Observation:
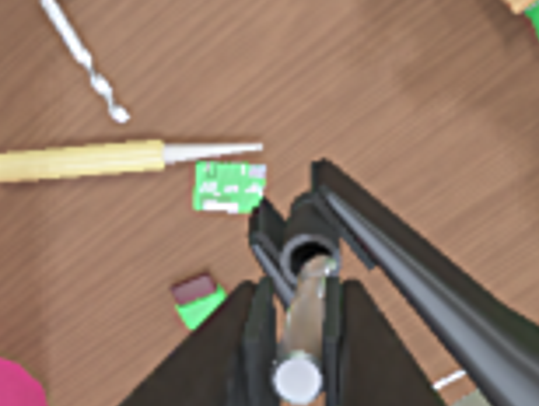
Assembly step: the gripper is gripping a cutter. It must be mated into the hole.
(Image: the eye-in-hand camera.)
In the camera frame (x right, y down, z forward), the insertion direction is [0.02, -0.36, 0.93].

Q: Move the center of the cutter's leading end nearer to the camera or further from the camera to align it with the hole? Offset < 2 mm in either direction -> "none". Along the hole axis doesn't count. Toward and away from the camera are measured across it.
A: none
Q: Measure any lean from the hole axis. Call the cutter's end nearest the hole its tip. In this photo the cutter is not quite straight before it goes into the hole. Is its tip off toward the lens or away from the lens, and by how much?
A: Away from the lens, 12°
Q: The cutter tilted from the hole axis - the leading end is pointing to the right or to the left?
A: right
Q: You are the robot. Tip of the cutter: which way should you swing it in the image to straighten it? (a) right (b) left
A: b
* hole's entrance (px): (310, 262)
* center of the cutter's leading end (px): (319, 266)
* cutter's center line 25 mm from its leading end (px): (313, 297)
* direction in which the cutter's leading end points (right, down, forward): [0.02, -0.15, 0.99]
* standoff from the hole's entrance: 2.6 mm
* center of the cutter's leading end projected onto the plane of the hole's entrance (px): (320, 261)
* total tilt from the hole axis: 13°
